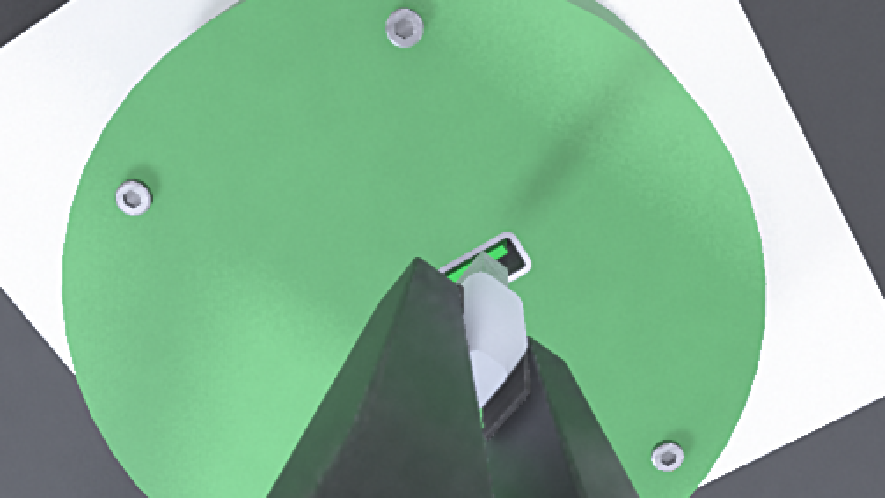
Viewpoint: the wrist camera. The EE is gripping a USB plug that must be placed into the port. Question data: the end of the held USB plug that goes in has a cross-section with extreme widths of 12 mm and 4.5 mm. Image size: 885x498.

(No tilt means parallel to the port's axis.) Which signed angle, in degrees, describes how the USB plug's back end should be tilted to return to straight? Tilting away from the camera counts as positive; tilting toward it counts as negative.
+2°
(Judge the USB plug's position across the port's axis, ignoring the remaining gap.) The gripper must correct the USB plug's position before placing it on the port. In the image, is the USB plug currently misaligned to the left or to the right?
To the left
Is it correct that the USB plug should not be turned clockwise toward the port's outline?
No
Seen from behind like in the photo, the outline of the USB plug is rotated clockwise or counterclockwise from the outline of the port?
counterclockwise
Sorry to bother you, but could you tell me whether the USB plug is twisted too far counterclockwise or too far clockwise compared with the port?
Counterclockwise
